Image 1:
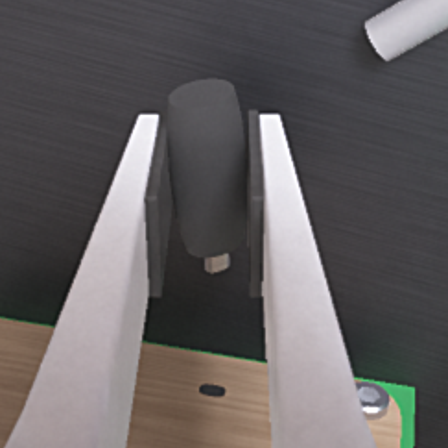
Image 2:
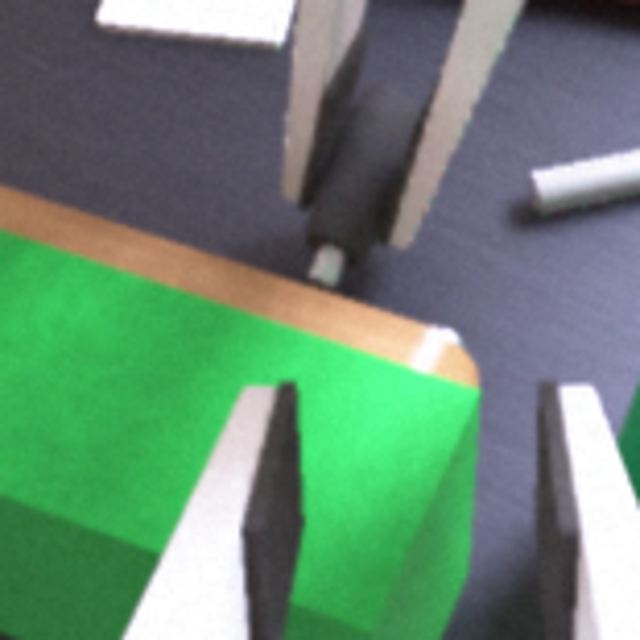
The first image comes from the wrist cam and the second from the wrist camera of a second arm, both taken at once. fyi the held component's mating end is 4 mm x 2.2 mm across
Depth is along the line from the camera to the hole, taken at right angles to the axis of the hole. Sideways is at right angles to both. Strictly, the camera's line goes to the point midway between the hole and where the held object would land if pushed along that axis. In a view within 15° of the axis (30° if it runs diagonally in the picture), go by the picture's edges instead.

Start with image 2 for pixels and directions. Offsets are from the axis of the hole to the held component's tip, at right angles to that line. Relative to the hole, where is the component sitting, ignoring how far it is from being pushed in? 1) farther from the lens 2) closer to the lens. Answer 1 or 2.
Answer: 1
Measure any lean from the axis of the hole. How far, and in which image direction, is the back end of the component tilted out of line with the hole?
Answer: 7° to the left
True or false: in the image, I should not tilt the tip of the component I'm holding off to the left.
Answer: False
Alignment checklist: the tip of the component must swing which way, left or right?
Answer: left
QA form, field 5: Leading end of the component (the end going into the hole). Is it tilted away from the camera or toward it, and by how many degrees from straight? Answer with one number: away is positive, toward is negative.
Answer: 9°
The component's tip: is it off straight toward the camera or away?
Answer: Away, by 9°.
